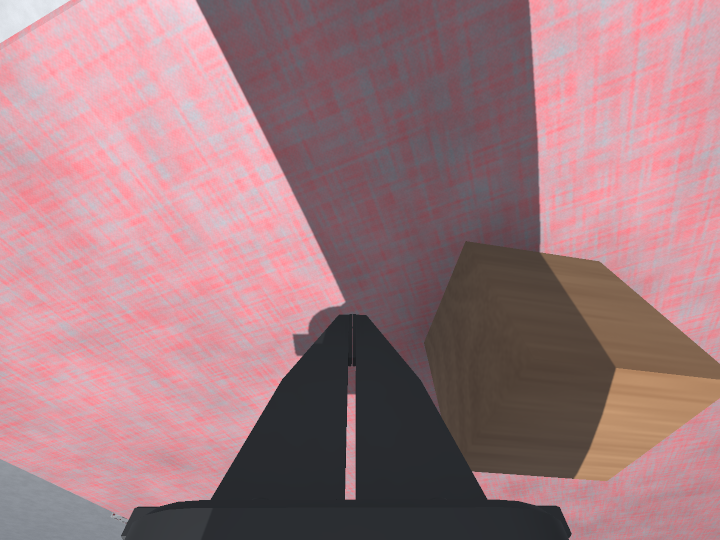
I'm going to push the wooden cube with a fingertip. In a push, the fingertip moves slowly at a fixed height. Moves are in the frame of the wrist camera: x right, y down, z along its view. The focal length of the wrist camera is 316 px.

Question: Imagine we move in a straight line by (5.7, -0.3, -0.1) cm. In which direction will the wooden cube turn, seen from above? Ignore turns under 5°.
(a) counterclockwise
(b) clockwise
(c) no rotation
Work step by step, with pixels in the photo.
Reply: The push goes from (352, 318) to (486, 311).
In the photo, it goes mostly right.
The center of mass is at (533, 356). Projected to the push's height, it's at (521, 336).
The push's line passes above the center of mass.
Pushing right, above the center of mass, turns it clockwise.
Answer: b

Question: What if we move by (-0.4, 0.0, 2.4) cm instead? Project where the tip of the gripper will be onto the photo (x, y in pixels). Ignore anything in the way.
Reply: (345, 311)
